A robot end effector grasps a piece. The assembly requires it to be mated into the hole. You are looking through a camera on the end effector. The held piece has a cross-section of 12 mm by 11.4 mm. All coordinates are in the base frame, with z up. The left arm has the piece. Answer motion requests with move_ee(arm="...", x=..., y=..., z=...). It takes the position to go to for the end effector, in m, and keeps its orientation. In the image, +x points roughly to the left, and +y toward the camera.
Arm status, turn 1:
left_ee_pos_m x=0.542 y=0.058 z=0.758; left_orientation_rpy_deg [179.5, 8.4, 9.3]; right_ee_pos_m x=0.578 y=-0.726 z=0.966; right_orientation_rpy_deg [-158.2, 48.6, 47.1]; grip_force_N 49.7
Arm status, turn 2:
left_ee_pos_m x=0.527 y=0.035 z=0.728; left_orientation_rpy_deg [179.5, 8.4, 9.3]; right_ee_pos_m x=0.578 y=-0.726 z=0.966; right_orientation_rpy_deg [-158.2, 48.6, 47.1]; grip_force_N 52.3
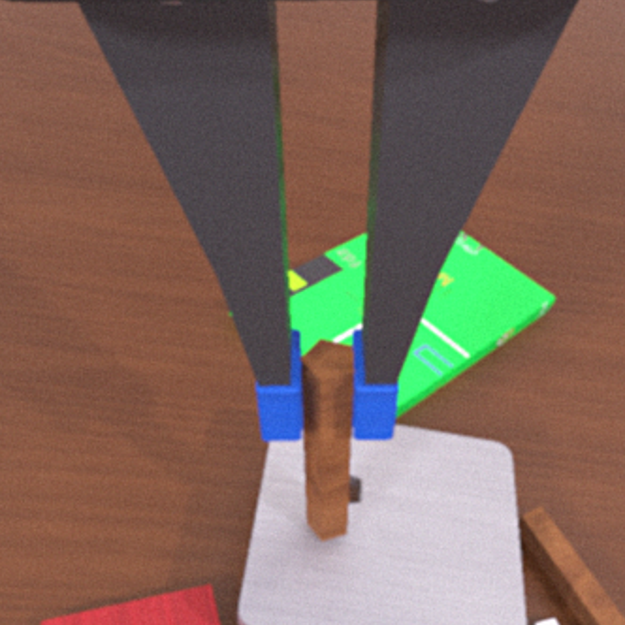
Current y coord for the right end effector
-0.726
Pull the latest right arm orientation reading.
[-158.2, 48.6, 47.1]
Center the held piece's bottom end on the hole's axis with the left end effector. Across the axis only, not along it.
move_ee(arm="left", x=0.525, y=0.021, z=0.728)
